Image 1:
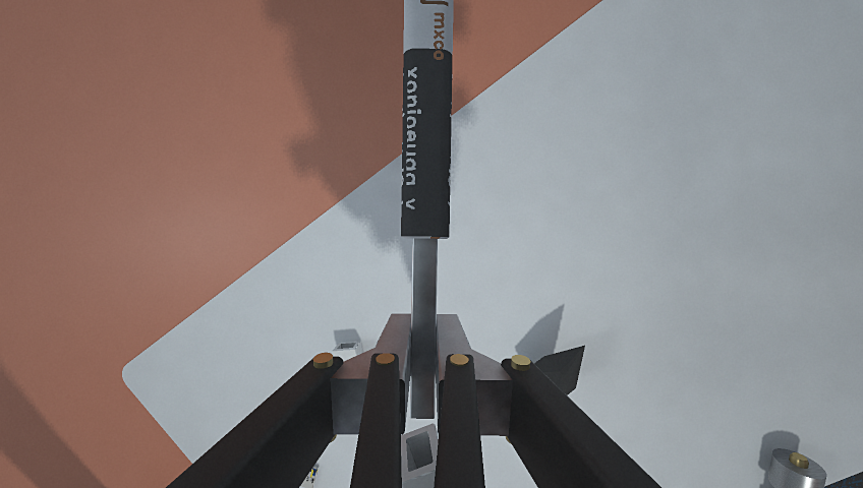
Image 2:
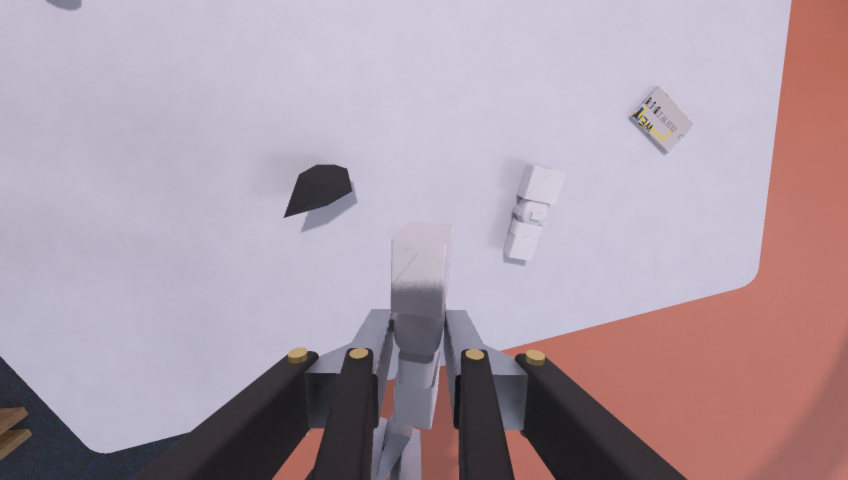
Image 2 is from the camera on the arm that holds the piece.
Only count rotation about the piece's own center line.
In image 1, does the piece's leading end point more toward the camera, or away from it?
toward

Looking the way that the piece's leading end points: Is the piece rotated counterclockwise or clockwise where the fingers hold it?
clockwise

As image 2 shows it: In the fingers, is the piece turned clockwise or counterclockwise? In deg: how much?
10.1 deg clockwise

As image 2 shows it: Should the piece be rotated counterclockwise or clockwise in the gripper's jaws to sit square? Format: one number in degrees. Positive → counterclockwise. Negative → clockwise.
10.1
